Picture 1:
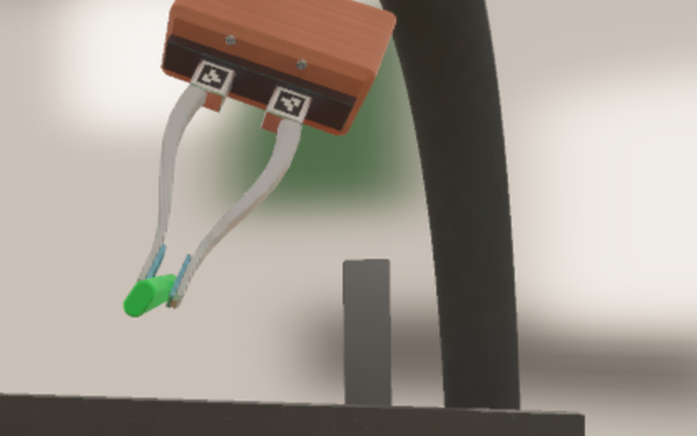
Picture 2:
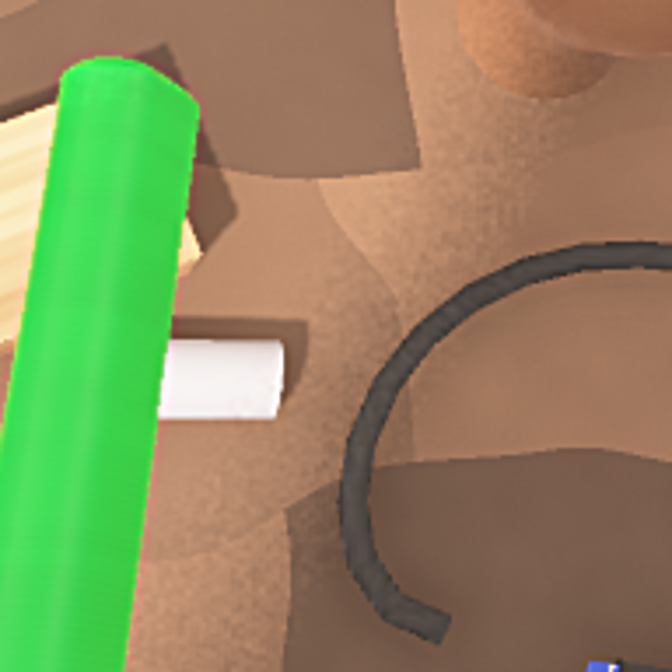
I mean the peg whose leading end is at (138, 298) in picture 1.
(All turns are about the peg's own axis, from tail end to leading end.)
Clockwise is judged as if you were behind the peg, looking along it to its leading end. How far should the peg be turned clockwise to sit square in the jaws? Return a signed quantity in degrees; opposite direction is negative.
+12
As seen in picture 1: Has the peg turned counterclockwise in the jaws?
No
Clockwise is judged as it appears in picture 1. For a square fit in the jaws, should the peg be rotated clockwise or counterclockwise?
Counterclockwise
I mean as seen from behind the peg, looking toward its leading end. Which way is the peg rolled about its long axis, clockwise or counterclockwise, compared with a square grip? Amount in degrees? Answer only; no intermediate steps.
Counterclockwise, 12 degrees
